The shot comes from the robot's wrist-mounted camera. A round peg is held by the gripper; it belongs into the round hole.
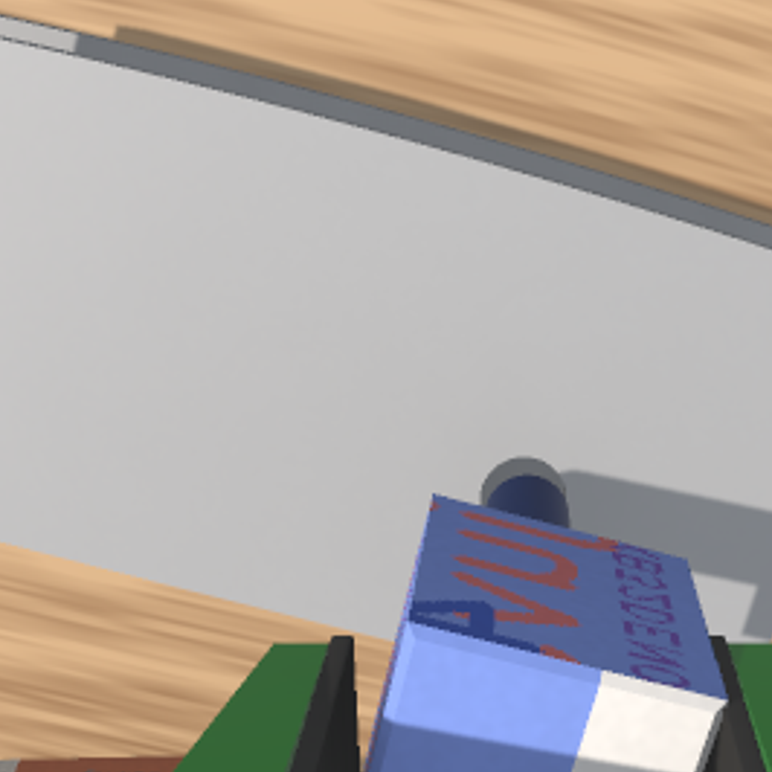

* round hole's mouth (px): [523, 497]
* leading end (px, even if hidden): [527, 512]
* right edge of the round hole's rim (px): [565, 489]
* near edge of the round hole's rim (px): [515, 457]
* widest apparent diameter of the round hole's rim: 86 px
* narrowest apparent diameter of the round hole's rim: 80 px
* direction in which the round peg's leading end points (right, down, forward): [0.00, -0.36, 0.93]
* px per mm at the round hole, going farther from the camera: 12.6
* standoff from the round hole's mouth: 0.003 m
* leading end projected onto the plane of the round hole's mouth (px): [524, 498]
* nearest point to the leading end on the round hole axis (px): [526, 511]
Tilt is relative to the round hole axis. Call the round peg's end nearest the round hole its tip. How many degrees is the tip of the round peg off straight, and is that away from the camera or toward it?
3°, away from the camera
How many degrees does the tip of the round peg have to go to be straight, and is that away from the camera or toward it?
3°, toward the camera
